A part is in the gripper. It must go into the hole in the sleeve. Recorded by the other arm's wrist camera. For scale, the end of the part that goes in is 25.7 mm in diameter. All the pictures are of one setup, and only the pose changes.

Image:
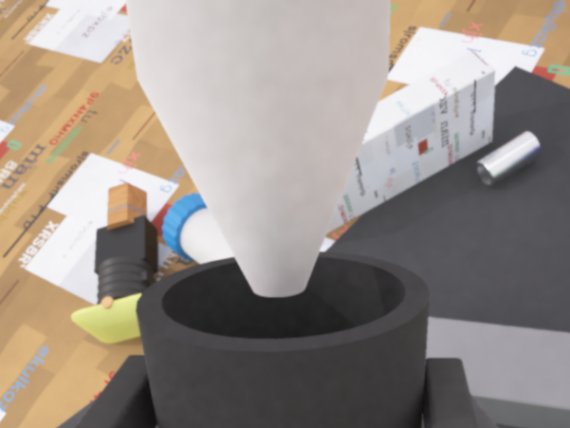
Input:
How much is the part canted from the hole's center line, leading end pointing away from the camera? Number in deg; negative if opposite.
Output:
0
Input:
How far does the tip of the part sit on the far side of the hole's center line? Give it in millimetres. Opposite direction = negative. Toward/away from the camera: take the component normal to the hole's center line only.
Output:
0.0
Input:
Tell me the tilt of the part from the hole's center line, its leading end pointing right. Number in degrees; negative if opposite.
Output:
0
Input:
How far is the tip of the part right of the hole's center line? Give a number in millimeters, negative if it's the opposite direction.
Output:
-0.8
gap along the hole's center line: 0.2 mm

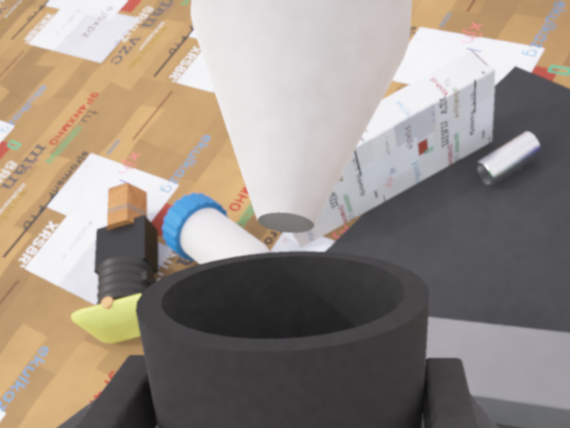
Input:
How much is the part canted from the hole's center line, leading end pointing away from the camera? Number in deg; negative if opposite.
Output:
-33
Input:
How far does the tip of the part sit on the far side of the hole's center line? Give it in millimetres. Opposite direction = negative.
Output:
-1.7
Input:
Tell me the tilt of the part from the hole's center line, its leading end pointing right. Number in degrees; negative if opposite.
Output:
-8
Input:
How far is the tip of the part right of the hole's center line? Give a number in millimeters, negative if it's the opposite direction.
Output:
0.5
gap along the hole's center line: 8.5 mm

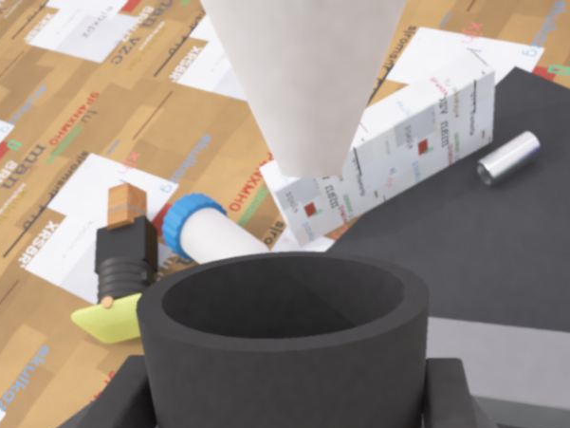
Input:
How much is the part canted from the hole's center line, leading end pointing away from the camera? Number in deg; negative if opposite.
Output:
0
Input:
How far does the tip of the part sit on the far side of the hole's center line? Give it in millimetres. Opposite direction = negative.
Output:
-2.6
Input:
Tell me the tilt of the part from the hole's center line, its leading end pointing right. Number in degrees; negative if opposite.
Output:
0
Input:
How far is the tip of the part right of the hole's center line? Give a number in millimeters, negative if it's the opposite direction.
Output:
3.7
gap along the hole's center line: 14.0 mm

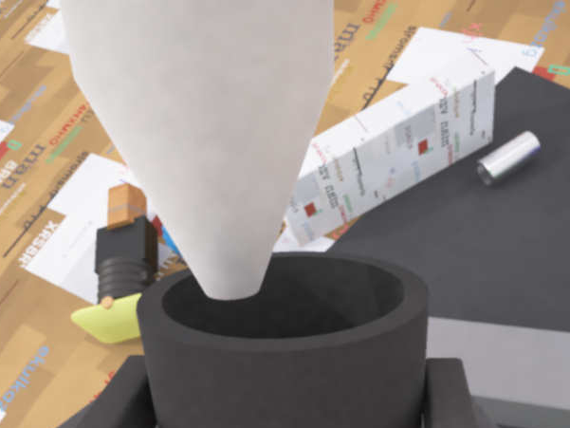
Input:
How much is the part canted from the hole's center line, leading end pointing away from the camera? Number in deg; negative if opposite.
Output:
0
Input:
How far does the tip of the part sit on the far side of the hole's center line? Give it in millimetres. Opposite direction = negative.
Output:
-0.1
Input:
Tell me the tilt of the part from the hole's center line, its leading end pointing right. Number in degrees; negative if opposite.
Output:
0
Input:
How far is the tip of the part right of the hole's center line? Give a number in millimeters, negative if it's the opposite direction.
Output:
-6.4
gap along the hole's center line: 0.4 mm

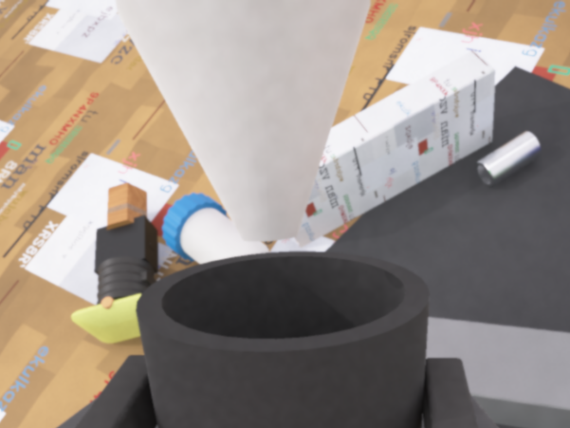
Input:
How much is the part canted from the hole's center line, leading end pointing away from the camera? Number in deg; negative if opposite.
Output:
-8
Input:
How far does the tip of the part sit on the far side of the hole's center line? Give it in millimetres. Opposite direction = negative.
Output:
-0.2
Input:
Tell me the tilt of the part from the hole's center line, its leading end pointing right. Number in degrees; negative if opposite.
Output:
2
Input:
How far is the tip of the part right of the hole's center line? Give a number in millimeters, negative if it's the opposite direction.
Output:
-1.4
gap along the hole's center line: 6.6 mm

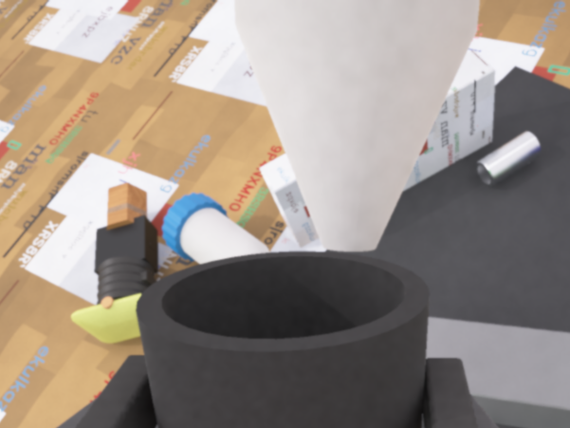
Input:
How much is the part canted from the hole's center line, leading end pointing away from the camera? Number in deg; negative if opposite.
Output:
-7
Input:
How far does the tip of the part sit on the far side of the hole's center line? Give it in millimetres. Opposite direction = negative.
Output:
1.1
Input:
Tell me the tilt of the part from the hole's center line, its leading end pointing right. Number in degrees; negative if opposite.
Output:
-3
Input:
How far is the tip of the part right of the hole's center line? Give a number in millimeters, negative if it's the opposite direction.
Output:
8.0
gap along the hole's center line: 4.8 mm

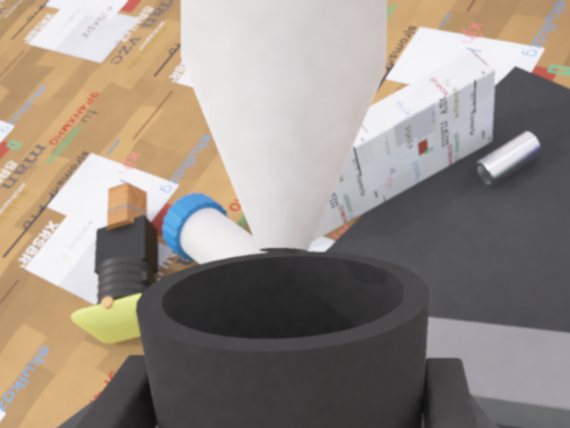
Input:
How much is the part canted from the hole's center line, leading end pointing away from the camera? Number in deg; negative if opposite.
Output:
-21
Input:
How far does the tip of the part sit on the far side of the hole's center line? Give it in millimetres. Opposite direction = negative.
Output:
6.1
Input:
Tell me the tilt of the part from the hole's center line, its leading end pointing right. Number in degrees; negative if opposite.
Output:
-4
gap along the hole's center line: 3.3 mm

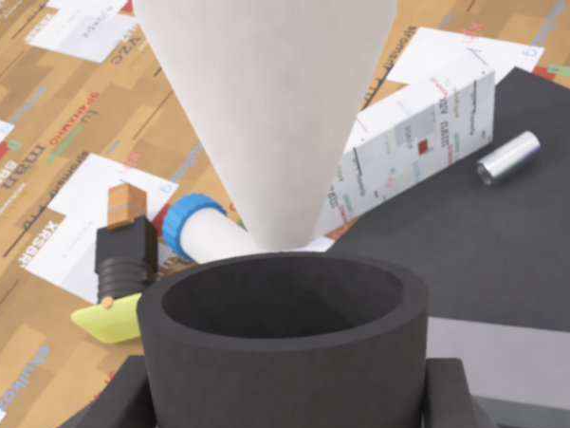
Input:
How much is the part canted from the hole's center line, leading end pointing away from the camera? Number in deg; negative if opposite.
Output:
0
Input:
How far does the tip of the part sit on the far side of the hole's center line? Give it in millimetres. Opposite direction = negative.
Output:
0.0
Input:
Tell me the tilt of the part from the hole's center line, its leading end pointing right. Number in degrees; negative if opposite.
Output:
0
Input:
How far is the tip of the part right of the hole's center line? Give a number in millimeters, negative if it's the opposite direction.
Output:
0.0
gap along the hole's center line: 5.7 mm
